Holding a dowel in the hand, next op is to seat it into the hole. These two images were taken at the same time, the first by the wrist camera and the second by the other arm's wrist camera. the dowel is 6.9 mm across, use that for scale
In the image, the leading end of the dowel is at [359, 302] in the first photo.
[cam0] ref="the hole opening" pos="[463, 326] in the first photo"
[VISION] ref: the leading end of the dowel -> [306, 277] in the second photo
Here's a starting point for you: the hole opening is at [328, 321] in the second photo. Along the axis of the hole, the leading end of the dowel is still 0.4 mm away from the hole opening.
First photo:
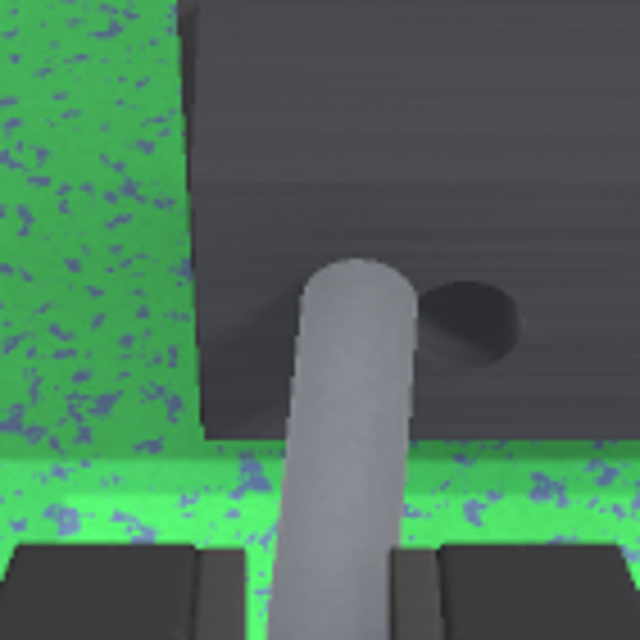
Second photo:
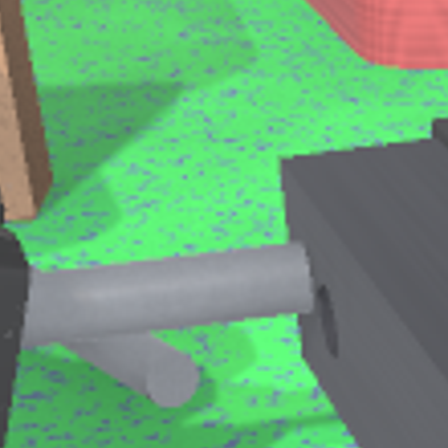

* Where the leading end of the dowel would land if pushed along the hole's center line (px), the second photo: [310, 276]
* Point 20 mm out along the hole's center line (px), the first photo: [476, 577]
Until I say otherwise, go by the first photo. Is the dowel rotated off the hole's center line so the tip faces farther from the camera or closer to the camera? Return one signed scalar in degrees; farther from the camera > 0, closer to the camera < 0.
0.3
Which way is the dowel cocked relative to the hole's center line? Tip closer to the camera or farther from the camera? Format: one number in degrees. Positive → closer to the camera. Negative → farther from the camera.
-0.3
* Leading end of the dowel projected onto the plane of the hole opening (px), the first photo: [359, 298]
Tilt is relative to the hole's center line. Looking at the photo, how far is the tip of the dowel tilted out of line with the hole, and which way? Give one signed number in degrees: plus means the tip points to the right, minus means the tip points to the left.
4.2°
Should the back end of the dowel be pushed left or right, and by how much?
Right, 4.2°
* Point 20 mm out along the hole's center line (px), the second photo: [122, 353]
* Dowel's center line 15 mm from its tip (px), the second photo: [153, 295]
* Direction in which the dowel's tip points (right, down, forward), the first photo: [0.07, -0.80, 0.60]
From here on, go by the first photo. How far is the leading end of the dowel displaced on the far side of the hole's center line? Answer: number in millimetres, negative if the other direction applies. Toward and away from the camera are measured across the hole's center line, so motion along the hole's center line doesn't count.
-2.7
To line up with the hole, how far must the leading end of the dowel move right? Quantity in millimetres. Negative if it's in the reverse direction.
6.2
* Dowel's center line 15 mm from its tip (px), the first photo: [343, 487]
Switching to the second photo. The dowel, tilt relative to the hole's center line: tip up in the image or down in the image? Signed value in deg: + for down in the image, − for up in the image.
1.6
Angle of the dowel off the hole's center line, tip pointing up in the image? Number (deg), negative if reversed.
-1.6
